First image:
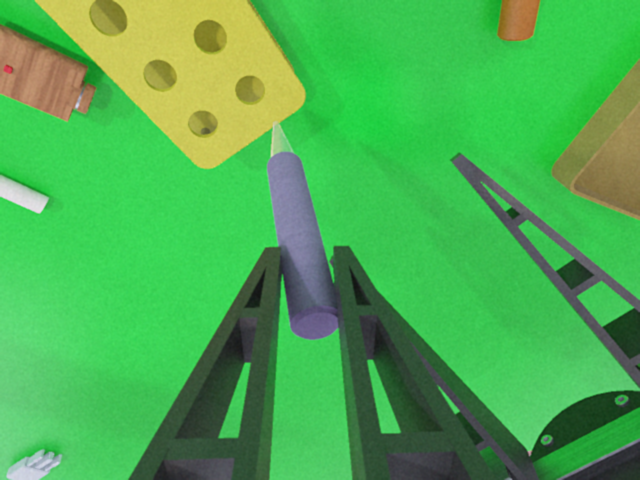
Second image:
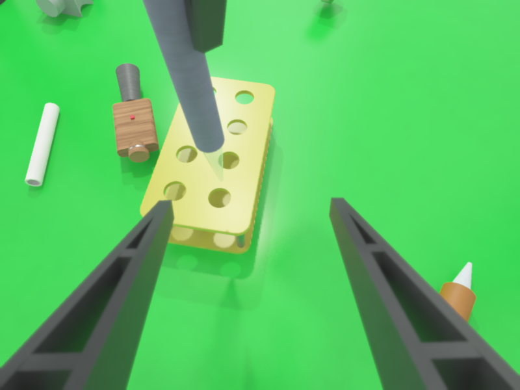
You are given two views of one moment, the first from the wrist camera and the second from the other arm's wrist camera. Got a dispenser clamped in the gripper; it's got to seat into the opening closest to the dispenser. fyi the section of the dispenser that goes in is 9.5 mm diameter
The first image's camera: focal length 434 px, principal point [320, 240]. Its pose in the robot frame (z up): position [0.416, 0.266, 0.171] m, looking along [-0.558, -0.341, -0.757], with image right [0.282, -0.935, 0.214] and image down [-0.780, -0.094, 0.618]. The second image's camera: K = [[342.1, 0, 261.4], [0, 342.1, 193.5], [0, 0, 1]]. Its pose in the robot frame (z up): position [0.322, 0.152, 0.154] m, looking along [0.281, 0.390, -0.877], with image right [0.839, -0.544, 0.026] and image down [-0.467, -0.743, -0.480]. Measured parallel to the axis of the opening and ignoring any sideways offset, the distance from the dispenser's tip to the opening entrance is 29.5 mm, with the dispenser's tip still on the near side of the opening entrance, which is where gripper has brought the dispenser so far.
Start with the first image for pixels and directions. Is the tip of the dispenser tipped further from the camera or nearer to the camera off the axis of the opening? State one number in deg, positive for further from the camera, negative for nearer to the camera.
-3
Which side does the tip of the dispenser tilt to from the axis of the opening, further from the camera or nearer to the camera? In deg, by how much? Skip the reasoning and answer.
nearer, 3°
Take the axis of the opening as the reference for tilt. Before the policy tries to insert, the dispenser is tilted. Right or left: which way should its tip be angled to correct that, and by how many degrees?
Left, 3 degrees
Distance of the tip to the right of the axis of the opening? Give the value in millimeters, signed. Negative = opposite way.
6.1
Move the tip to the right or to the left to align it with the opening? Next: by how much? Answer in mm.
left, 6.1 mm
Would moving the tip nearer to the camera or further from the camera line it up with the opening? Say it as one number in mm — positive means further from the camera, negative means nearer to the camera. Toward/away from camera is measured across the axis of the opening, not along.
-3.6
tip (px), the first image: [275, 123]
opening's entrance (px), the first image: [250, 90]
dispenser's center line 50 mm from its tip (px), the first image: [292, 203]
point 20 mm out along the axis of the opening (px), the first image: [254, 108]
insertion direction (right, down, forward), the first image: [-0.21, -0.62, 0.76]
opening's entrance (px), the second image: [219, 197]
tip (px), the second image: [221, 179]
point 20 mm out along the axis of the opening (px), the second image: [216, 178]
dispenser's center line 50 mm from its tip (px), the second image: [199, 105]
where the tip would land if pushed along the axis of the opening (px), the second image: [225, 207]
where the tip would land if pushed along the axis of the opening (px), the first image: [266, 94]
